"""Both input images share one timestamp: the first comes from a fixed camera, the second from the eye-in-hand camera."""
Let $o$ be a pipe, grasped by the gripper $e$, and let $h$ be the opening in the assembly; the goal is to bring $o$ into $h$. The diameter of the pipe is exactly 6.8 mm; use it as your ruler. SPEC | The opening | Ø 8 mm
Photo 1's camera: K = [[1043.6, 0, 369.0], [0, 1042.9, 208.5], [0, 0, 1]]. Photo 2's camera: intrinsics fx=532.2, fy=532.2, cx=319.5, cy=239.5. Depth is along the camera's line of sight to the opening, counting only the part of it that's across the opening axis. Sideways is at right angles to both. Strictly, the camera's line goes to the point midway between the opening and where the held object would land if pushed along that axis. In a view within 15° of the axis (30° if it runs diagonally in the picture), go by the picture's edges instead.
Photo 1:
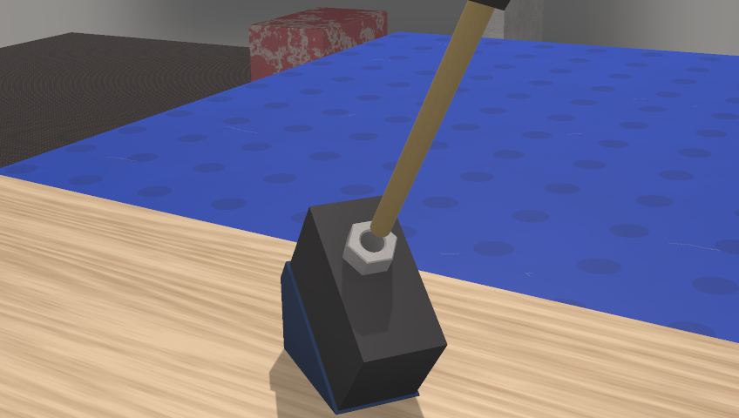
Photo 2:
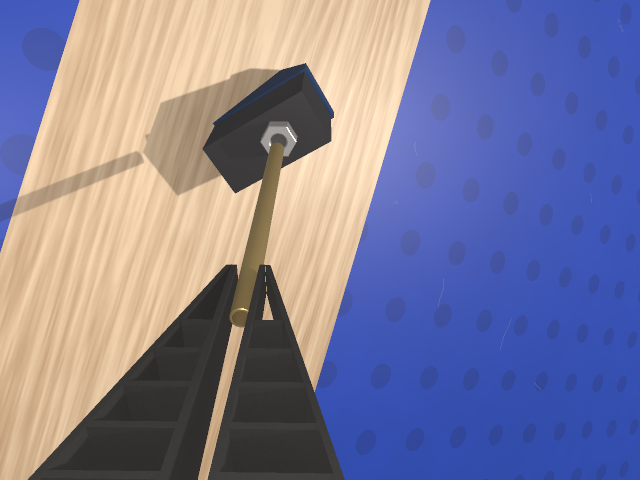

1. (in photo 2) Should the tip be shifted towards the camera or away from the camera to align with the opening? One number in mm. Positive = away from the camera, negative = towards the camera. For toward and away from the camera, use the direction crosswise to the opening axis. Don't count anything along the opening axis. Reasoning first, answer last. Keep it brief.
Photo 2: tip at (277, 149), opening at (278, 142)
Photo 1: tip at (380, 228), opening at (372, 240)
Let g be the gap along the axis, d the offset away from photo 2's camera, and s the offset to the right in photo 2
s ≈ 0.1 mm
In photo 2 it looks 3.4 mm out along the axis: 0.36 g + 0.93 d = 3.4
In photo 1 it looks 4.7 mm out along the axis: 0.58 g - 0.07 d + 0.82 s = 4.7
Solving: g = 8.0 mm, d = 0.5 mm
So: -0.5
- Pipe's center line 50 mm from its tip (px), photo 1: (423, 132)
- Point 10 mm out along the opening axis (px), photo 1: (380, 224)
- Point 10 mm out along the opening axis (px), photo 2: (276, 149)
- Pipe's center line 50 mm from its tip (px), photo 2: (267, 196)
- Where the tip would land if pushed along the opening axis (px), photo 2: (278, 143)
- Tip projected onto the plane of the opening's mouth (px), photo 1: (374, 241)
